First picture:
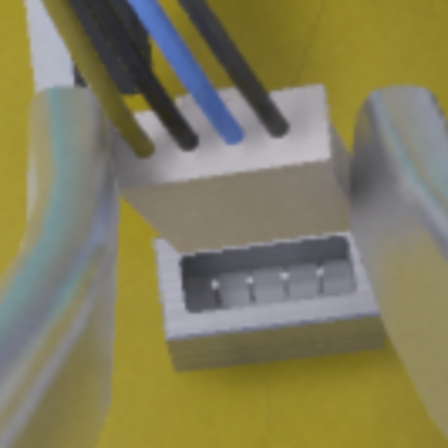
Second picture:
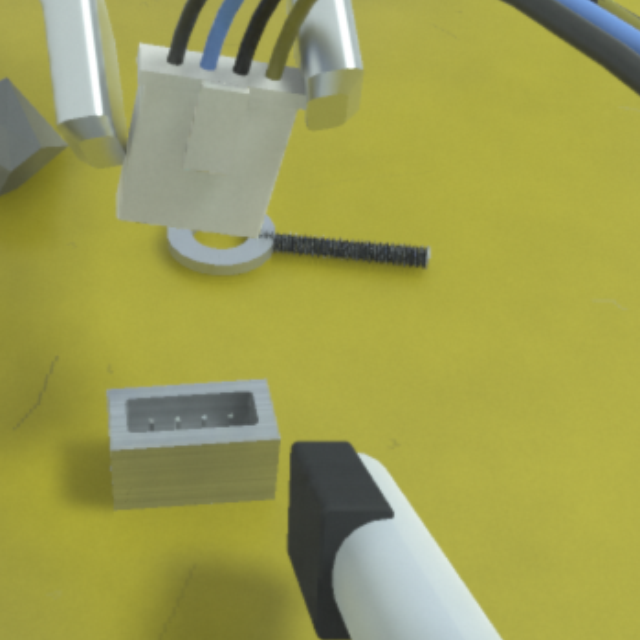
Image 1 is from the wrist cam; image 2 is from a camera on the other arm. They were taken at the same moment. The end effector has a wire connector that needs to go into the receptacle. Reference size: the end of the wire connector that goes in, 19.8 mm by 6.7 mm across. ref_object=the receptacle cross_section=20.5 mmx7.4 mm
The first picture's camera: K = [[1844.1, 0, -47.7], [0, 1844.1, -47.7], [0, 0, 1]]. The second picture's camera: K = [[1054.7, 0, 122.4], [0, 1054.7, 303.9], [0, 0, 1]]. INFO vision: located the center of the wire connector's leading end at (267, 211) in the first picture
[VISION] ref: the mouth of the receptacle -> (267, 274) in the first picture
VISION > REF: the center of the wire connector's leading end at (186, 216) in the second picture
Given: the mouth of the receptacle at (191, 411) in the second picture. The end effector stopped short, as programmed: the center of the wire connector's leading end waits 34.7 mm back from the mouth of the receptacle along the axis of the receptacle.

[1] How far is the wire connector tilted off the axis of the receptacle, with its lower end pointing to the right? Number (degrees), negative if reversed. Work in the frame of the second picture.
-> -11.3
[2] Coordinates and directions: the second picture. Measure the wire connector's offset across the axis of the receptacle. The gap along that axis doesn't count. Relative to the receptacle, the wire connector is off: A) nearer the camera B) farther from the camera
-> B
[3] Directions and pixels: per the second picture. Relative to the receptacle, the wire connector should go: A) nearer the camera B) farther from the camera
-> A
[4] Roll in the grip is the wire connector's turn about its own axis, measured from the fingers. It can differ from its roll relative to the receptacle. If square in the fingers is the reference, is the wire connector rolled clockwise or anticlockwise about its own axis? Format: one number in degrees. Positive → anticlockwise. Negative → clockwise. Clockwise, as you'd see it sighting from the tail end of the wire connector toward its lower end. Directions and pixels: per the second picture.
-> +1.1
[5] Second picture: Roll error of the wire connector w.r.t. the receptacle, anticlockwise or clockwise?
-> Clockwise
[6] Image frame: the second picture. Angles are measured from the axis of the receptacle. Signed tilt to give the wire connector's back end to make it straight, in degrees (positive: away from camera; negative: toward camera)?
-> -1.8°
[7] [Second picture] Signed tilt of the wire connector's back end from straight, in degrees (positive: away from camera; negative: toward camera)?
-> +1.8°
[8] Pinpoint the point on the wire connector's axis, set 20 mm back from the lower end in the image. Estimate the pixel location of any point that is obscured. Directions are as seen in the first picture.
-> (218, 148)
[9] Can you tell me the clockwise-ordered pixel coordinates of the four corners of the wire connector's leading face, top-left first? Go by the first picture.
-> (171, 193), (360, 166), (368, 229), (176, 255)
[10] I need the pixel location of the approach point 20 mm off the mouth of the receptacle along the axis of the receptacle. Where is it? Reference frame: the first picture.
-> (261, 219)
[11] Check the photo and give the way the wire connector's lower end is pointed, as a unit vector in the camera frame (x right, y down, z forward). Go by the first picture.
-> [0.37, 0.41, 0.83]
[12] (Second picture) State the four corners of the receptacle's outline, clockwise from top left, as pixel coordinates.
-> (124, 399), (252, 390), (259, 424), (127, 433)
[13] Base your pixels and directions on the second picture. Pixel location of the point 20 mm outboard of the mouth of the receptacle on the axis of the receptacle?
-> (192, 316)
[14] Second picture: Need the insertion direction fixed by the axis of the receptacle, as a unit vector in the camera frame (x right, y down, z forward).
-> [0.03, 0.75, 0.66]
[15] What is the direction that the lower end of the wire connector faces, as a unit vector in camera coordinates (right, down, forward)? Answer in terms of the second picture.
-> [-0.17, 0.76, 0.63]
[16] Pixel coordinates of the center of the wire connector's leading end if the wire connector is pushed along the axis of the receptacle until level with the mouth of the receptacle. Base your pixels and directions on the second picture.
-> (184, 391)
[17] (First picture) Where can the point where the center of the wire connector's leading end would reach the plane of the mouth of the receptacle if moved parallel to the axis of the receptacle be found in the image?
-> (276, 309)
